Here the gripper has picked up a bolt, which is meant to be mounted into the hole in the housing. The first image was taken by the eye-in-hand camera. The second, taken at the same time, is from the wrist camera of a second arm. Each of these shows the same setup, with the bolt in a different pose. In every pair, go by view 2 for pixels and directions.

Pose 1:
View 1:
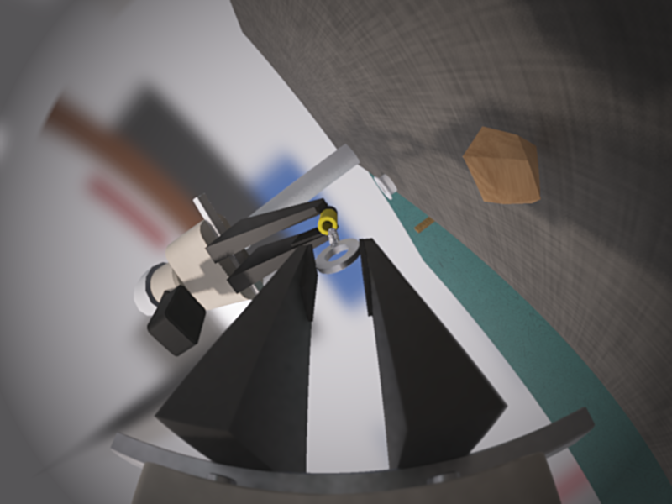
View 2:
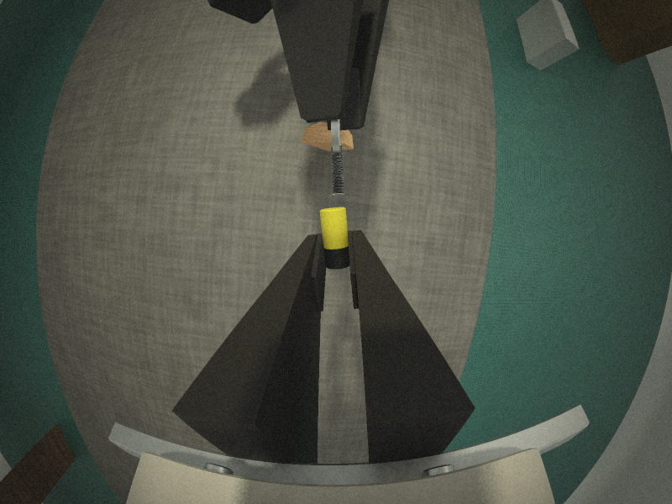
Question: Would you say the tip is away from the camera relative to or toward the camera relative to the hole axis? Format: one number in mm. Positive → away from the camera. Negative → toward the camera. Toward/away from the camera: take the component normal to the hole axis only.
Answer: 1.7
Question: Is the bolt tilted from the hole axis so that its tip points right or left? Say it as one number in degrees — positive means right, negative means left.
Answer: -4
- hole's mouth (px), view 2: (332, 208)
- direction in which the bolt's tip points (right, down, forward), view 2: [0.03, 0.99, 0.16]

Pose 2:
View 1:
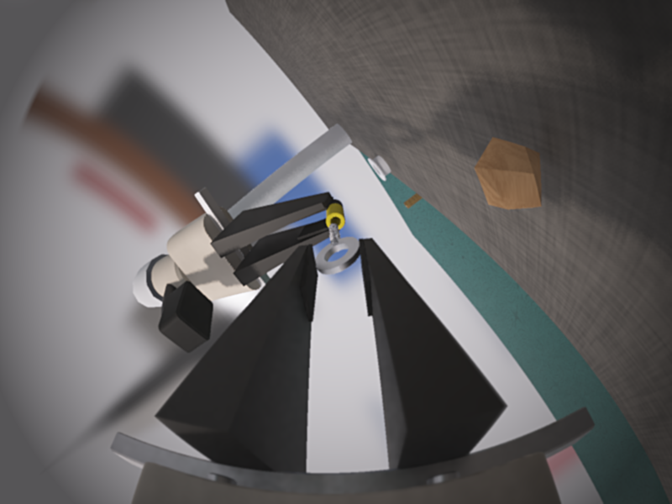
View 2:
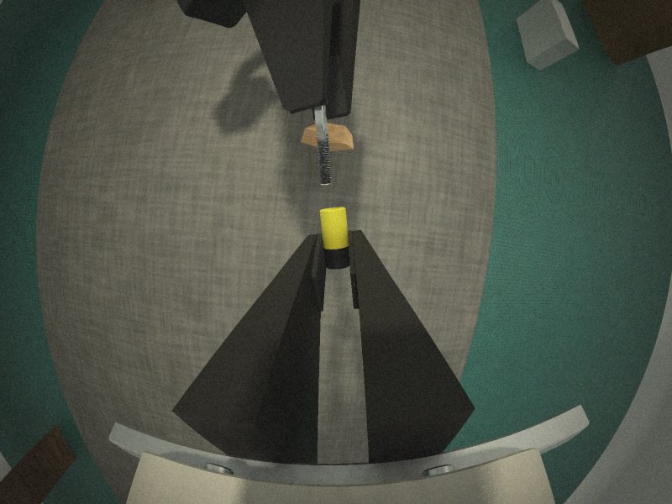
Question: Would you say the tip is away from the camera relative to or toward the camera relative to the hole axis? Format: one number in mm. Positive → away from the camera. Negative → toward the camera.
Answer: -0.7
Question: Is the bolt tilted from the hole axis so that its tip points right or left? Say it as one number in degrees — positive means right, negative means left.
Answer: -2
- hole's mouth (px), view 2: (332, 208)
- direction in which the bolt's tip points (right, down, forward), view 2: [0.07, 0.97, 0.21]
